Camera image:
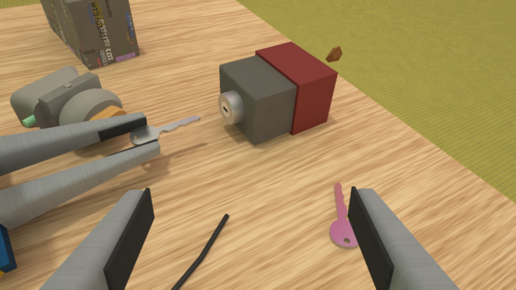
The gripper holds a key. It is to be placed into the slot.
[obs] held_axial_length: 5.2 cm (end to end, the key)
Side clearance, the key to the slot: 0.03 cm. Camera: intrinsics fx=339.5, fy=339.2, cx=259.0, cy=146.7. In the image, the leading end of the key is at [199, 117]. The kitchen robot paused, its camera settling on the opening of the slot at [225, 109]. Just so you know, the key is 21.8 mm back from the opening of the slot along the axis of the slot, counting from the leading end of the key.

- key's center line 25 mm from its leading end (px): [168, 128]
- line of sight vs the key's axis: 73°
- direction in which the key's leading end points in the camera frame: [0.84, -0.34, 0.42]
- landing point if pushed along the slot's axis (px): [225, 109]
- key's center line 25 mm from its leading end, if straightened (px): [168, 128]
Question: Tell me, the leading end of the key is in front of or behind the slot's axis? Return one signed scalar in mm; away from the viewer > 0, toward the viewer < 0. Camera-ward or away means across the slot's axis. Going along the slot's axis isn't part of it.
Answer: 0.1
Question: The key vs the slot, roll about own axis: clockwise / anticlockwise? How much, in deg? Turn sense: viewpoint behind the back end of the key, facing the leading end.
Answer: Can't tell exactly from this view: somewhere between 41° clockwise and 11° anticlockwise. A closer look or another angle would help.
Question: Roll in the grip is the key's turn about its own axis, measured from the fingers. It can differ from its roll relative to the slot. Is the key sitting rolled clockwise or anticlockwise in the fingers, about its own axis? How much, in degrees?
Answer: Can't tell exactly from this view: probably between 3° anticlockwise and 56° anticlockwise. A closer look or another angle would help.
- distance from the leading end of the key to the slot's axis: 0.2 mm
